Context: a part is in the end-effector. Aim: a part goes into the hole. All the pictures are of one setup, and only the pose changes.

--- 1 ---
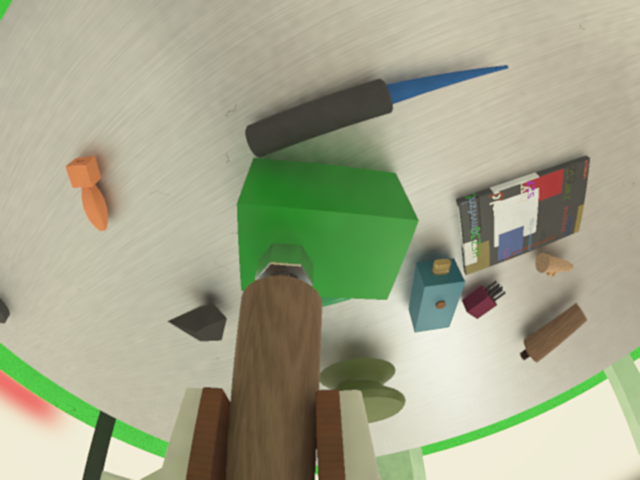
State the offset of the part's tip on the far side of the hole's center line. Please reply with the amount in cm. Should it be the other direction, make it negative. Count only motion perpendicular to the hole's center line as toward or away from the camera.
0.01
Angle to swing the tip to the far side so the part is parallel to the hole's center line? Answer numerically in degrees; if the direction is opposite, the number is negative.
-3
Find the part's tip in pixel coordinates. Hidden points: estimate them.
(283,283)
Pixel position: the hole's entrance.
(284,282)
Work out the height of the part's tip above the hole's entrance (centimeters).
0.04 cm

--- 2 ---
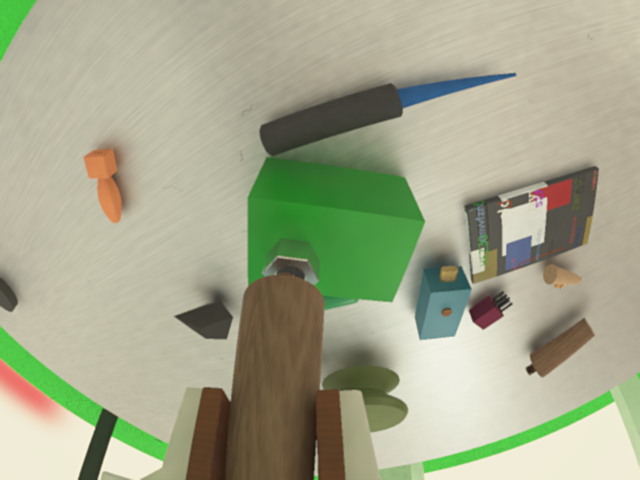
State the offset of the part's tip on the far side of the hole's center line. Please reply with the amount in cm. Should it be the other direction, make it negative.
-0.03
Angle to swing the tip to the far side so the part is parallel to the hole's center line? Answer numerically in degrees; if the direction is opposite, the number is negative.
-1
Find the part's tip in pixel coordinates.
(285,282)
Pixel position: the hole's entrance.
(290,277)
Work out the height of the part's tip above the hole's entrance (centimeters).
0.31 cm

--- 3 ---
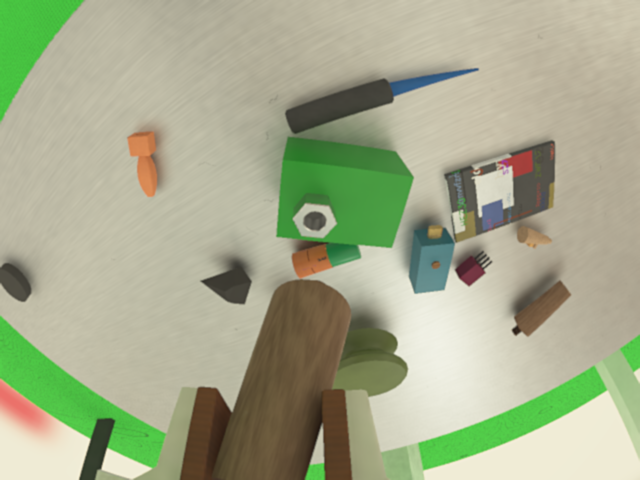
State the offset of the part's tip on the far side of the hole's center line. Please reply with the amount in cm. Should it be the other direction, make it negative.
0.01
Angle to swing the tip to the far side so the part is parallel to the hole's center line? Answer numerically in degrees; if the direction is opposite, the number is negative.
-3
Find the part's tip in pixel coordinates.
(316,289)
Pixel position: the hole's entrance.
(314,221)
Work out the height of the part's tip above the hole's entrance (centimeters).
4.58 cm

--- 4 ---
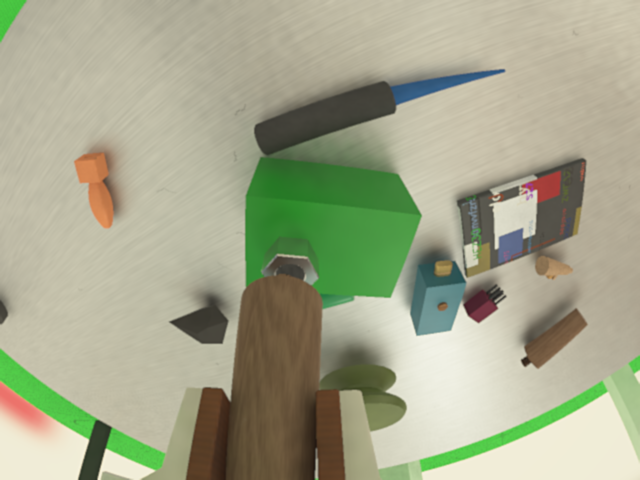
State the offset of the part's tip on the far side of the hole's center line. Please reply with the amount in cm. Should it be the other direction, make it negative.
0.12
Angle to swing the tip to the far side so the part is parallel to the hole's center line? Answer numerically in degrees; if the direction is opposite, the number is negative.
0
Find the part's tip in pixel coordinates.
(283,283)
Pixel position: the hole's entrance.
(290,275)
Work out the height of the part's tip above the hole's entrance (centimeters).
0.30 cm

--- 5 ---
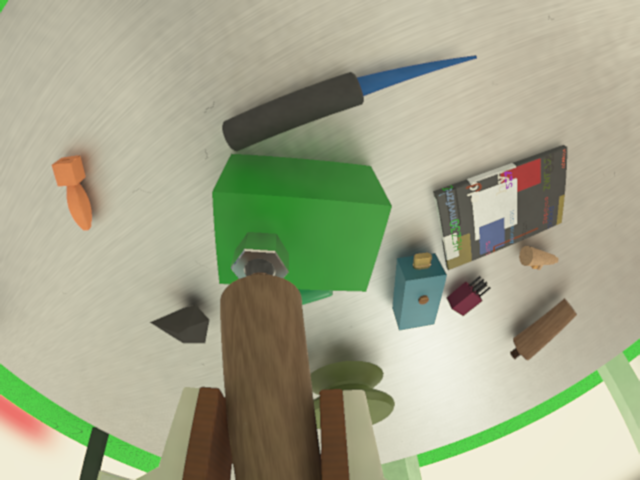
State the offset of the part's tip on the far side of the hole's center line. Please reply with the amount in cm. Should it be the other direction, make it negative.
0.20
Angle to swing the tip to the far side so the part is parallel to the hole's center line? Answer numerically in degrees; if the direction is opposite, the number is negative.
0
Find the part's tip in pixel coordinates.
(259,281)
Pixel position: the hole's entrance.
(259,270)
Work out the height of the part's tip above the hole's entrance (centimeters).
0.35 cm
